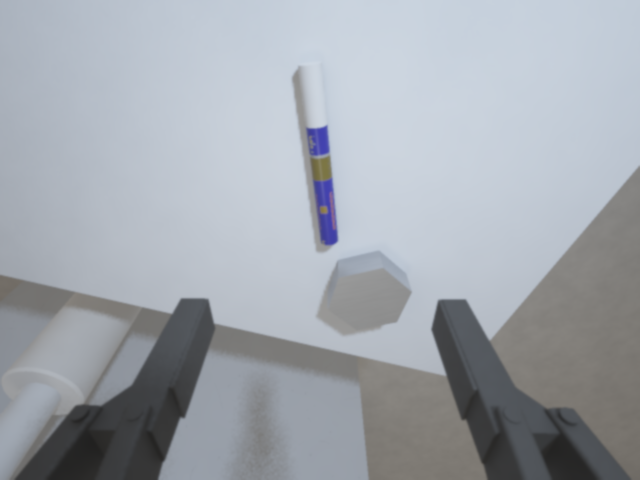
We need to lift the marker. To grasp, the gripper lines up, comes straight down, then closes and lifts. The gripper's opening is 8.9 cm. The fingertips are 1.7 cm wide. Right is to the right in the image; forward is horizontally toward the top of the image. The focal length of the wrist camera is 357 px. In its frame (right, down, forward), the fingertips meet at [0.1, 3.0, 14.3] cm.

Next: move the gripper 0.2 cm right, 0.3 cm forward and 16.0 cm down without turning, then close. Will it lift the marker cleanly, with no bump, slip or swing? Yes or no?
Yes
